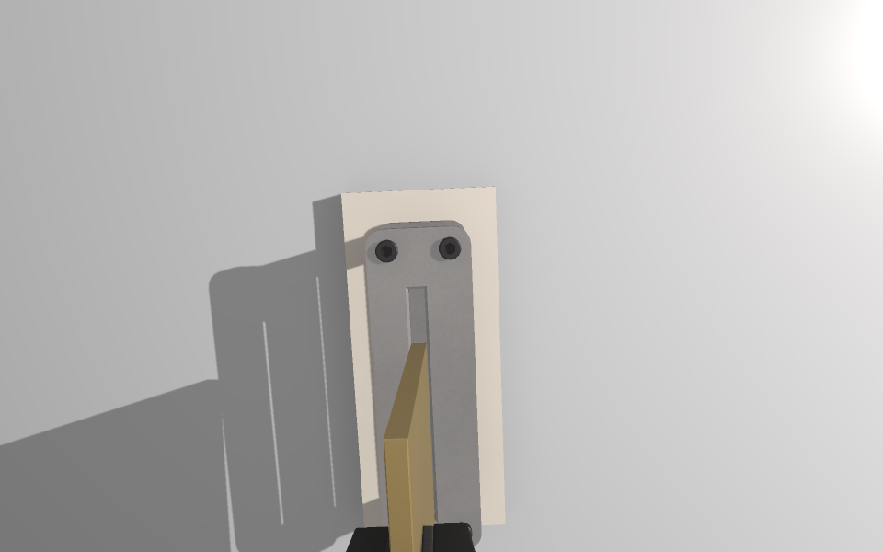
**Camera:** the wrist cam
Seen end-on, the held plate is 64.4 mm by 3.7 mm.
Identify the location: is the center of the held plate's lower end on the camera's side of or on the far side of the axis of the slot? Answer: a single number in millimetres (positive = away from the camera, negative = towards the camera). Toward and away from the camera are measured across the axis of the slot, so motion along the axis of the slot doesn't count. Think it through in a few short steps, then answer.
Leading end at [425, 466], slot at [422, 409]
Gap along the axis ≈ 9.6 mm
Pushed straight in, it lands at [425, 450]
Its miss has a component of 41.3 px away from the camera
Scale that way ≈ 3.54 px/mm
Offset = 41.3 / 3.54 = 11.7 mm
=> 11.7

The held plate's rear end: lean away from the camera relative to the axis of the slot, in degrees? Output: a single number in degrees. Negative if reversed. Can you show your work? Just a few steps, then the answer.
If it were straight, the held plate would be seen about 26° from end-on
It's seen about 25° from end-on
Its rear end leans 26 - 25 = 1° towards the camera, so its leading end points away from the camera
=> -1

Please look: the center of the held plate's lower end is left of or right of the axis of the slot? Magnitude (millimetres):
1.4 mm right

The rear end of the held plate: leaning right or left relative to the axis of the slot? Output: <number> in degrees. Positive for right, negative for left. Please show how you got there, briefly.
Leading end at [425, 466]
30 mm back along its center line: [418, 529]
If it were straight, that would be at [422, 532]
The difference has a component of 4.5 px left
At about 4.86 px/mm, that's 4.5 / 4.86 = 0.9 mm
Its rear end leans asin(0.9 / 30) = 2° that way, so its leading end points right
=> -2

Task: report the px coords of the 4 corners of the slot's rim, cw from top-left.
[408, 289], [424, 288], [435, 521], [420, 521]
